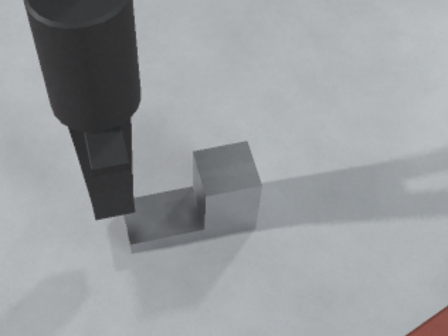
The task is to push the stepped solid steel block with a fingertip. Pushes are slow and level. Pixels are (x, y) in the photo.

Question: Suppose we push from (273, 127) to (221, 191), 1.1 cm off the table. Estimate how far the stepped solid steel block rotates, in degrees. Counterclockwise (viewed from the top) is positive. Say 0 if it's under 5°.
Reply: -18
